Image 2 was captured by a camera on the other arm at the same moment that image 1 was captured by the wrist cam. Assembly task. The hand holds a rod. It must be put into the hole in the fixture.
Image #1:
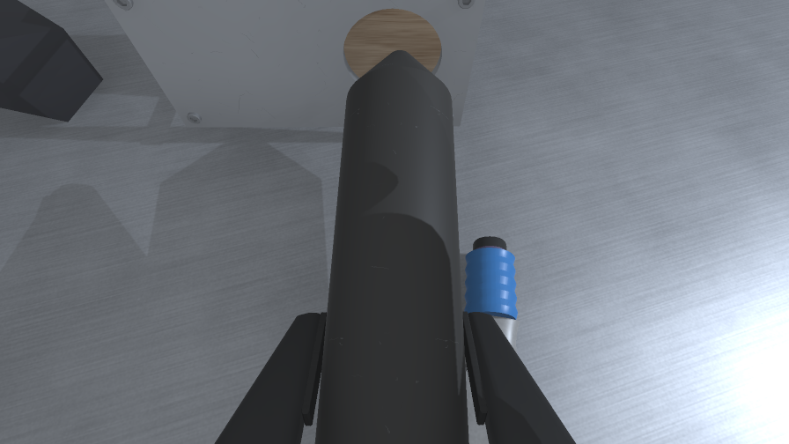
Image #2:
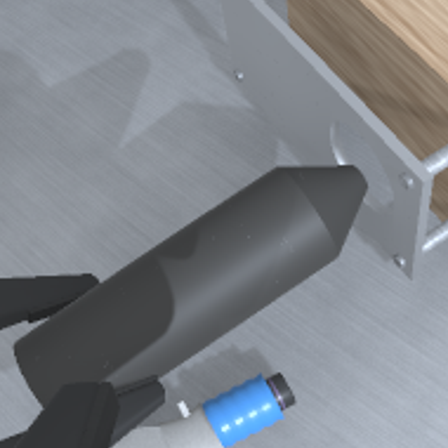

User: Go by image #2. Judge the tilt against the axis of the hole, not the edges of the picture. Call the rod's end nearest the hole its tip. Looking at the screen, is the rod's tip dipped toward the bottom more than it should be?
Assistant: No
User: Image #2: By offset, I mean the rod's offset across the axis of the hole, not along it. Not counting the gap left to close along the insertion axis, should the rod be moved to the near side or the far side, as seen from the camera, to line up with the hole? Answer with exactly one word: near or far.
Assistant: far
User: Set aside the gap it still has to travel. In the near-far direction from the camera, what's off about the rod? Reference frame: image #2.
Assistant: It's too near the camera.
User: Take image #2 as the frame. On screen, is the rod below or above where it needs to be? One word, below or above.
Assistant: below
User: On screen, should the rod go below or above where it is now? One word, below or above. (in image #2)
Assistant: above
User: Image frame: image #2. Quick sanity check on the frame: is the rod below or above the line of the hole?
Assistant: Below
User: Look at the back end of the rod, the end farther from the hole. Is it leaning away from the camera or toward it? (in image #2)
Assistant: Away
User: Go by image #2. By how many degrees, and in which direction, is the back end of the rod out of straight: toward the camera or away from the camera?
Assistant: 7°, away from the camera
